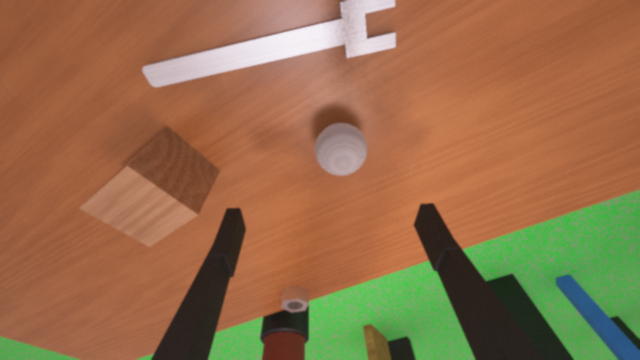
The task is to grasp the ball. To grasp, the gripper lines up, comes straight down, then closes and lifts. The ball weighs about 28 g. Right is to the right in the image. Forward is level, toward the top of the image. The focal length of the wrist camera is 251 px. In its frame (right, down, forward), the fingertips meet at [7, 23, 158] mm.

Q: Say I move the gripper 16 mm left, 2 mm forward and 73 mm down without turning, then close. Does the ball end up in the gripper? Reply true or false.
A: true

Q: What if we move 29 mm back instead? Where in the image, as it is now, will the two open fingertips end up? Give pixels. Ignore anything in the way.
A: [251, 247] and [406, 243]

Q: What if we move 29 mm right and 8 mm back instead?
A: [291, 227] and [457, 222]

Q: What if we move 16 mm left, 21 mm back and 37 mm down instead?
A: [237, 204] and [374, 201]

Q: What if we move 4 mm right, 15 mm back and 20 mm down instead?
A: [258, 213] and [408, 209]
